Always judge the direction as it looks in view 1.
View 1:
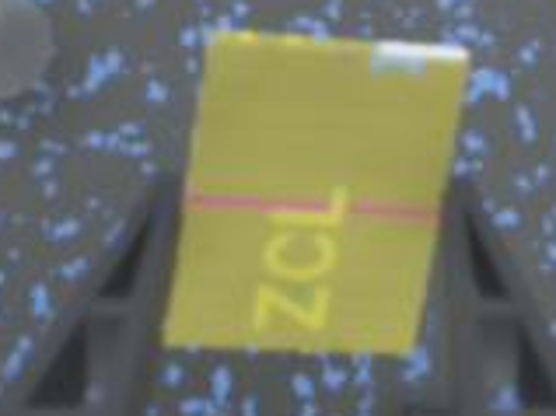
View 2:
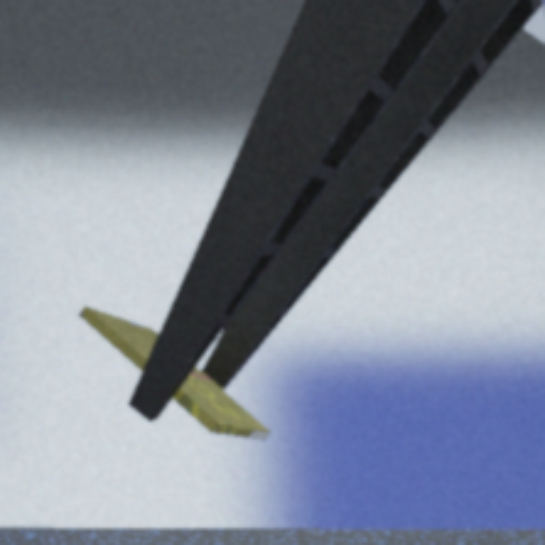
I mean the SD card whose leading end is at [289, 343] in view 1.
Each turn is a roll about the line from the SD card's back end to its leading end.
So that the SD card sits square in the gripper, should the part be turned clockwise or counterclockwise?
clockwise
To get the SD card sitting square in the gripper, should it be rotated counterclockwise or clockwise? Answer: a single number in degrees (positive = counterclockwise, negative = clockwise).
-8.4
